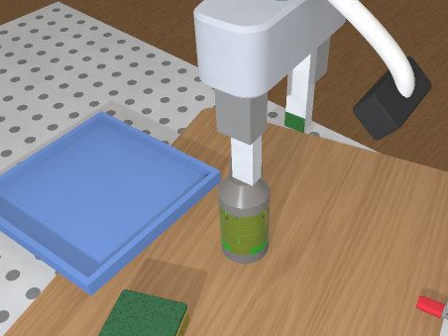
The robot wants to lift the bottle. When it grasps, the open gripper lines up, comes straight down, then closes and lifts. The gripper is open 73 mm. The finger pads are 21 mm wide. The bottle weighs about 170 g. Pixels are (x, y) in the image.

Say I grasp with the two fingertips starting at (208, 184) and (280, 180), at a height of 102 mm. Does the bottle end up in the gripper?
Yes.
